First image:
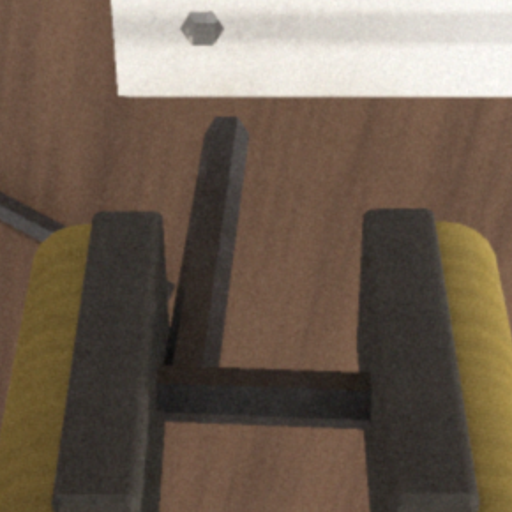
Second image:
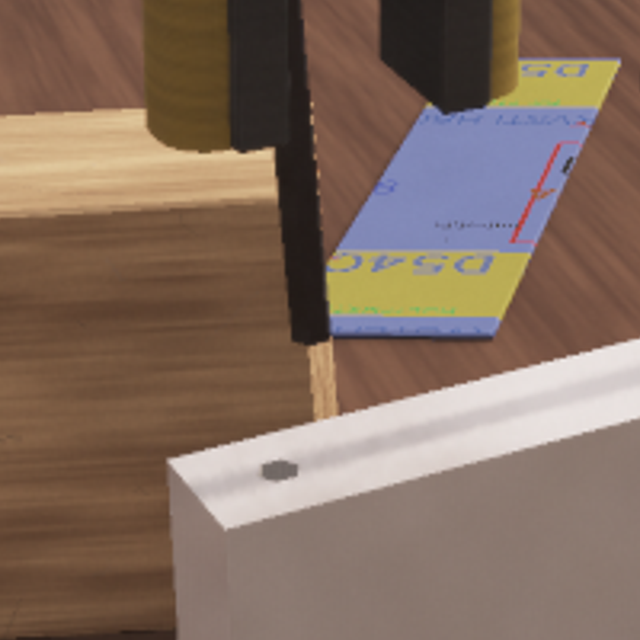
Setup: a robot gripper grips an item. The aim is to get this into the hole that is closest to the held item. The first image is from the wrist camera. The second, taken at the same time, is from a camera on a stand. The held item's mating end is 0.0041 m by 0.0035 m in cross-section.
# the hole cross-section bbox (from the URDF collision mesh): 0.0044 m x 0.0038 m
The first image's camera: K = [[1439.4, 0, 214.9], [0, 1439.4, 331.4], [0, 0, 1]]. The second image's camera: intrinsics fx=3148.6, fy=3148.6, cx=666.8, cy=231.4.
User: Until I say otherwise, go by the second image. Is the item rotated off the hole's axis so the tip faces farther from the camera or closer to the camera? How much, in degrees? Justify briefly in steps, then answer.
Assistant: If it were straight, the item would be seen about 62° from end-on
It's seen about 63° from end-on
Its back end leans 63 - 62 = 1° farther from the camera, so its tip points closer to the camera
So: 1° closer
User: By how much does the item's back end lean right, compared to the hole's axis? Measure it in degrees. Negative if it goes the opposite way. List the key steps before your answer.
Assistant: Tip at (311, 337)
20 mm back along its center line: (293, 144)
If it were straight, that would be at (304, 145)
The difference has a component of 10.9 px left
At about 11.0 px/mm, that's 10.9 / 11.0 = 1.0 mm
Its back end leans asin(1.0 / 20) = 3° that way, so its tip points right
So: -3
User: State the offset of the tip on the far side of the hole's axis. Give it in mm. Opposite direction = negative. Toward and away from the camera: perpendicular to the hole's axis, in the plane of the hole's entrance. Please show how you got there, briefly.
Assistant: The second image: tip at (311, 337), hole at (278, 470)
The first image: tip at (227, 132), hole at (202, 28)
Let g be the gap along the axis, d the offset away from the second image's camera, and s the offset to the right in the second image
s ≈ 3.7 mm
In the second image it looks 12.3 mm out along the axis: 0.86 g + 0.51 d = 12.3
In the first image it looks 8.9 mm out along the axis: 0.47 g - 0.85 d + 0.23 s = 8.9
Solving: g = 15.0 mm, d = -1.2 mm
So: -1.2
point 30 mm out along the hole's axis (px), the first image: (183, 204)
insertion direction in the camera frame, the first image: [0.04, -0.64, 0.77]
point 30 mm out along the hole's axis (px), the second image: (266, 190)
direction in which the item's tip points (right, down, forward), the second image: [0.03, 0.90, 0.43]
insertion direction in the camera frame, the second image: [-0.02, 0.90, 0.44]
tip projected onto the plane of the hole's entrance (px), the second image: (317, 474)
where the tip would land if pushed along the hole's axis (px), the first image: (233, 51)
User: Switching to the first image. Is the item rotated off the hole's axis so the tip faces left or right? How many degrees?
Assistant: 2° right
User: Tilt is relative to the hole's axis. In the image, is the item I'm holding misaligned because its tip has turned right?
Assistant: Yes
